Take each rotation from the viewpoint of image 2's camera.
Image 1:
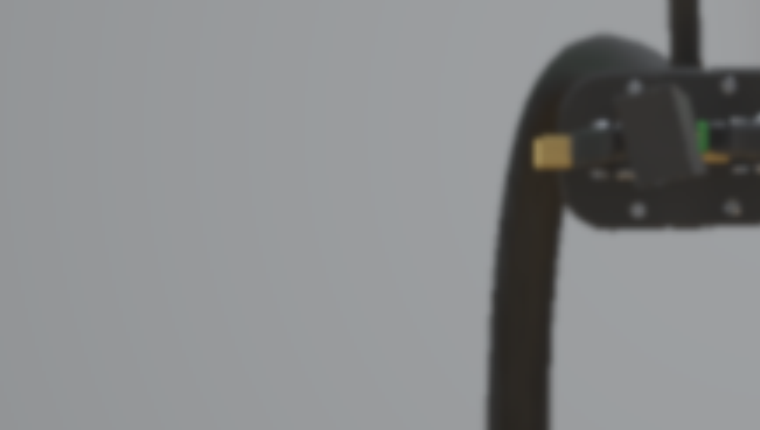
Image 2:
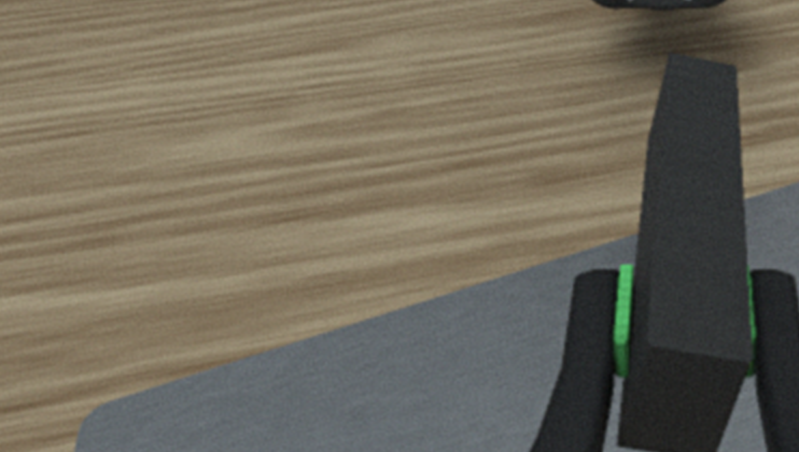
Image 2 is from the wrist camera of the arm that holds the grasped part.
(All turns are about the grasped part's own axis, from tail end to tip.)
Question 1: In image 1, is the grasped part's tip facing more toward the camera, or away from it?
toward
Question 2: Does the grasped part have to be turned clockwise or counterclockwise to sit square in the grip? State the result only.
counterclockwise
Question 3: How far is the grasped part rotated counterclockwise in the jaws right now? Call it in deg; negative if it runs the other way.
-12
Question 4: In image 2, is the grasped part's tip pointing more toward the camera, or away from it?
away
